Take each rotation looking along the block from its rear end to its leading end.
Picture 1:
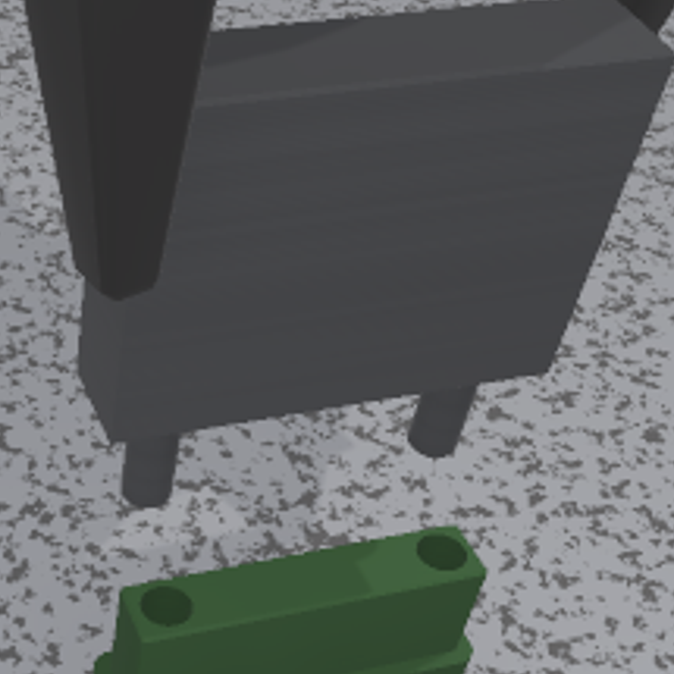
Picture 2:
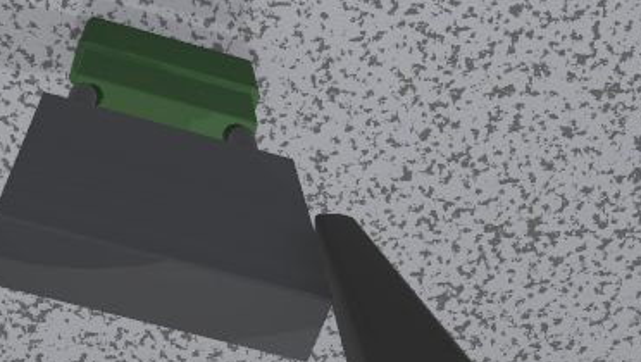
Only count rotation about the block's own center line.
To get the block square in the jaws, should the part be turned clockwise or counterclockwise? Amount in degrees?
Counterclockwise, 17°
